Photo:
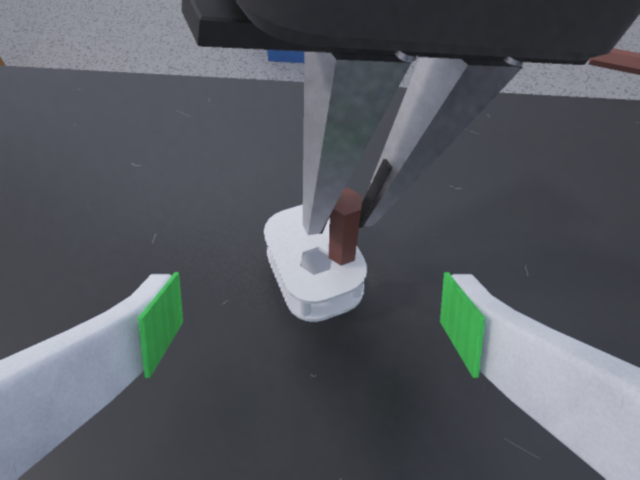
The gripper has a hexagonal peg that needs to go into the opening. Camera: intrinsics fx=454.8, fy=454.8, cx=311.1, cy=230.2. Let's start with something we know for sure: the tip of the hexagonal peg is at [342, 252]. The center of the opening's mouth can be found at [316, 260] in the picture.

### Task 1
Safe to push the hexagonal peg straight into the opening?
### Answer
No. Tilt the hexagonal peg's upper end 4 degrees away from the viewer, pivoting on its bottom. Shift the hexagonal peg 10.4 mm to the left and 3.4 mm toward the viewer. Then slide it straight in.
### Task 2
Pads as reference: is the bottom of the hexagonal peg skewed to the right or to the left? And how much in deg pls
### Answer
Right, 18 degrees
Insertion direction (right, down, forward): [0.01, 0.63, 0.78]
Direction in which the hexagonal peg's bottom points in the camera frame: [0.02, 0.57, 0.82]
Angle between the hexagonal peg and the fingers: 18 degrees
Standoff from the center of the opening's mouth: 1.2 mm
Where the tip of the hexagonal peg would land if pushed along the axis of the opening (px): [342, 254]
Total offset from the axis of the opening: 11.0 mm
